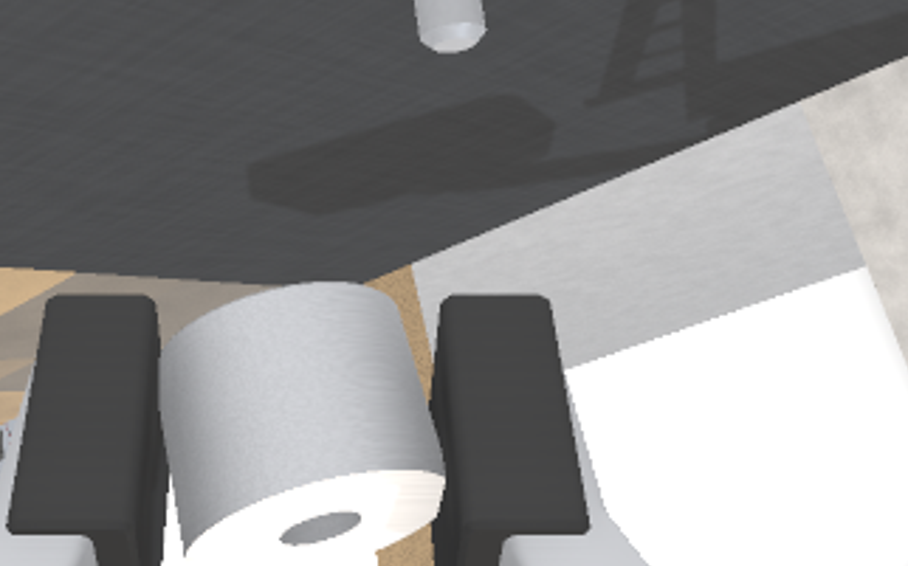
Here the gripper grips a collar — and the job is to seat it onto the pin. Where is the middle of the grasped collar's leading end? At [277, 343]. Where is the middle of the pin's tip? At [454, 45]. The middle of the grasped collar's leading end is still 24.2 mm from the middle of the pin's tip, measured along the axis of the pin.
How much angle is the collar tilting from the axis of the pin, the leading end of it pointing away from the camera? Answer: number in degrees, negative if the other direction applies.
17

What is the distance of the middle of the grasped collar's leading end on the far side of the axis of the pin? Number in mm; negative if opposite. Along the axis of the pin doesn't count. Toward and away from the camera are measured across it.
6.0

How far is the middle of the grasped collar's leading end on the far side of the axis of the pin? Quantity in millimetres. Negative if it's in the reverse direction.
6.0

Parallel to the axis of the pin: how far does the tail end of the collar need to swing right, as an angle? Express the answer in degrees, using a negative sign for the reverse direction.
-9

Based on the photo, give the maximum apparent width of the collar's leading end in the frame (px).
252

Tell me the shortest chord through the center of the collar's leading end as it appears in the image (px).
104

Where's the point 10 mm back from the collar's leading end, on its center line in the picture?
[303, 452]

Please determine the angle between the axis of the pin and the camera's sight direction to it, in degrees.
73

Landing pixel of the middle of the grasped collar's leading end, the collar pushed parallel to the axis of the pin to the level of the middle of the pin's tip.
[252, 89]

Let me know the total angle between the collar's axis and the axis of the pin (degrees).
19
